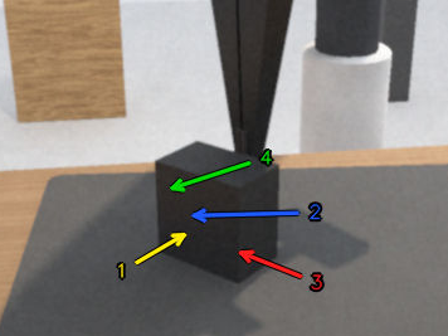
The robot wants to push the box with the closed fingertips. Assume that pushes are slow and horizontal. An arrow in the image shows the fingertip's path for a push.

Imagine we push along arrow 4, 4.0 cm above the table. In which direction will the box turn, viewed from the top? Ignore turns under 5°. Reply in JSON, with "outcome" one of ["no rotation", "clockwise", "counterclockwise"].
{"outcome": "counterclockwise"}

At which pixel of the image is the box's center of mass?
(217, 209)
